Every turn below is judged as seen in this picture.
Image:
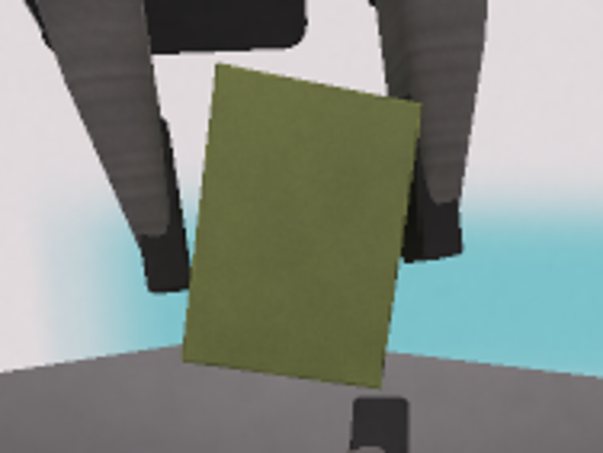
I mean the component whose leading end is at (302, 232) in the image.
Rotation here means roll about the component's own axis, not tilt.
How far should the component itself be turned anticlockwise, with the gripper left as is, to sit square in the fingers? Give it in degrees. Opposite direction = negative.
15.8
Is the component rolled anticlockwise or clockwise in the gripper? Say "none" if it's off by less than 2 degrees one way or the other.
Clockwise
